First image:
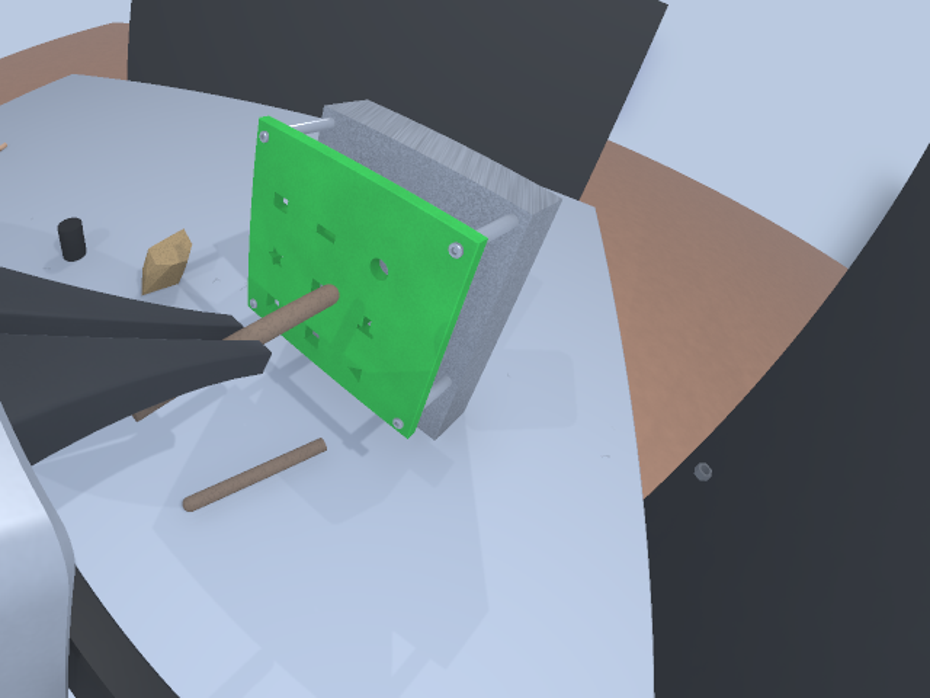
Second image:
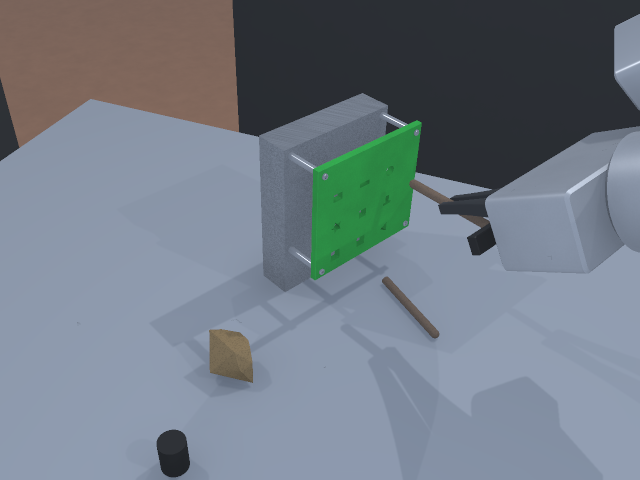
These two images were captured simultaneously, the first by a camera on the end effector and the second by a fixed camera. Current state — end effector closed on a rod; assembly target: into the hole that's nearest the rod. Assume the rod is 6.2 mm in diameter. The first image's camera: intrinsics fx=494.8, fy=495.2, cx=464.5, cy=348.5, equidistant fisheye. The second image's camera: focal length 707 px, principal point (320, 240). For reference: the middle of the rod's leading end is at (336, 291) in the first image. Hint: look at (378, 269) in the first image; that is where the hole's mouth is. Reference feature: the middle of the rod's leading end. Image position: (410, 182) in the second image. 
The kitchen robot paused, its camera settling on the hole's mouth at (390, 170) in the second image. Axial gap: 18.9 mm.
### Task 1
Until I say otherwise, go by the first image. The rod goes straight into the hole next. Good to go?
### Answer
Yes. It's lined up and straight, so slide it straight in.
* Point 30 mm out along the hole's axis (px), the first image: (308, 307)
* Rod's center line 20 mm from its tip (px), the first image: (283, 319)
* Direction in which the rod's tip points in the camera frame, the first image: [0.54, -0.45, 0.72]
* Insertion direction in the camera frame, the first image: [0.53, -0.45, 0.72]
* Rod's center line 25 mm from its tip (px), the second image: (439, 198)
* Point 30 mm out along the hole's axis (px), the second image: (422, 189)
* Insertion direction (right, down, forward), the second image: [-0.68, -0.47, 0.57]
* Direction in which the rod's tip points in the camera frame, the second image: [-0.68, -0.47, 0.57]
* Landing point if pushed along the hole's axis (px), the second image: (389, 170)
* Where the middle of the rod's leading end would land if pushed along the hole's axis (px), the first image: (378, 268)
